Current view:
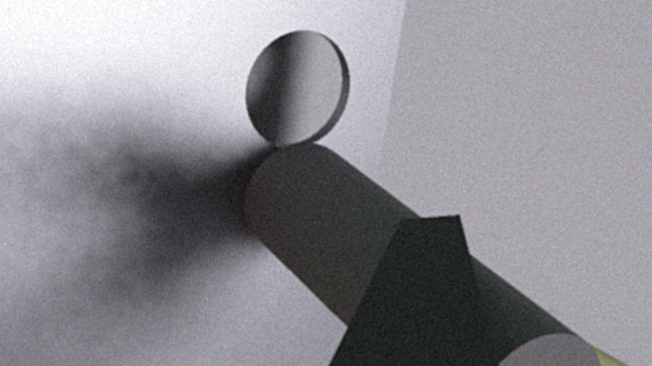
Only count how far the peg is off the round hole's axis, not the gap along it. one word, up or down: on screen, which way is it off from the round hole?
down
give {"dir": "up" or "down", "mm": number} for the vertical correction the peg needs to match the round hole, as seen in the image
{"dir": "up", "mm": 14.7}
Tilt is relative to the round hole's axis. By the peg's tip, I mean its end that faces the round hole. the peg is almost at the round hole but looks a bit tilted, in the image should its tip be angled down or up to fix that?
its tip should be angled down.
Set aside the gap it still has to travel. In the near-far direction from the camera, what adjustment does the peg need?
Move it nearer the camera.
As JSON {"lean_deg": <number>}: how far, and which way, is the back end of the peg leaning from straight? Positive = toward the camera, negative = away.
{"lean_deg": 4}
